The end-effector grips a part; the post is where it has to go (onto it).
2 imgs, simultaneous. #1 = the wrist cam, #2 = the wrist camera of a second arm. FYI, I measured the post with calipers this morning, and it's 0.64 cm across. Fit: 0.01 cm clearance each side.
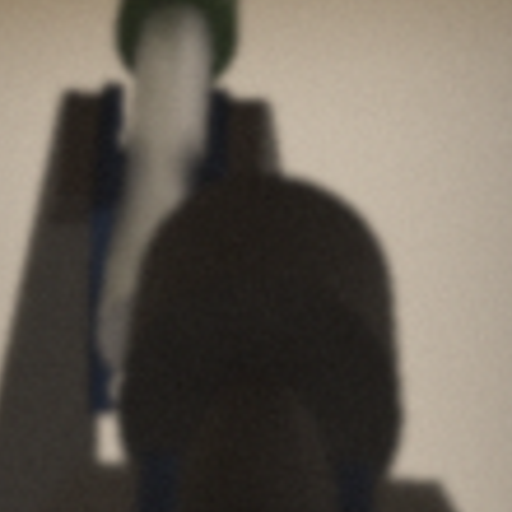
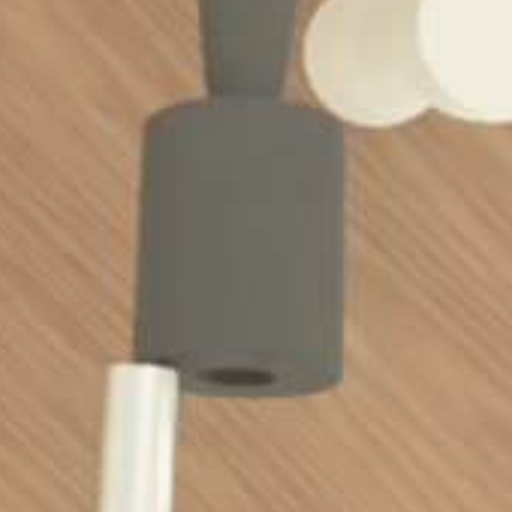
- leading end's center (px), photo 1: (264, 294)
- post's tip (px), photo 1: (145, 336)
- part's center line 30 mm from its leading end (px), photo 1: (256, 475)
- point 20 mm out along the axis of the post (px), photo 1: (132, 468)
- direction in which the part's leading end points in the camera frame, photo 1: [0.05, -0.17, 0.98]
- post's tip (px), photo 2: (140, 372)
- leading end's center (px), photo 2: (236, 377)
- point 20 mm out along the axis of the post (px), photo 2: (155, 131)
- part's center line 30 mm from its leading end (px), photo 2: (246, 33)
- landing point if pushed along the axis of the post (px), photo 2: (235, 386)
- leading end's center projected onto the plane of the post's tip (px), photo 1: (264, 290)

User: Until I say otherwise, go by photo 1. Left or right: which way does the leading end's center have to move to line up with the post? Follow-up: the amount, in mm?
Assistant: left, 7.7 mm

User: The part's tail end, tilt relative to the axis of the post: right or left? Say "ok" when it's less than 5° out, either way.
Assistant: ok

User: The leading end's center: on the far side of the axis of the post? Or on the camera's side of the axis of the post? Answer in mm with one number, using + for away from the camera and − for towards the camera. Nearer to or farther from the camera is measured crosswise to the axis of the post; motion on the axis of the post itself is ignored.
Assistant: -3.7

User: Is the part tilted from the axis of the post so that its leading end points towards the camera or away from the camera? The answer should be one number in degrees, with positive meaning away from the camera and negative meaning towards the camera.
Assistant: 2.5

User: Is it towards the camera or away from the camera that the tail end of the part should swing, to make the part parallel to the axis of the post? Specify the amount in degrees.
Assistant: away, 2.5°

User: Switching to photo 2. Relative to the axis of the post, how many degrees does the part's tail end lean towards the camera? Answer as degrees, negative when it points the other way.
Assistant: -2.5

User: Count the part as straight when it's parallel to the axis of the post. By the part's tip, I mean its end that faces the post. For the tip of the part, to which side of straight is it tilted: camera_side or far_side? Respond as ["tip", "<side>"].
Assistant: ["tip", "camera_side"]
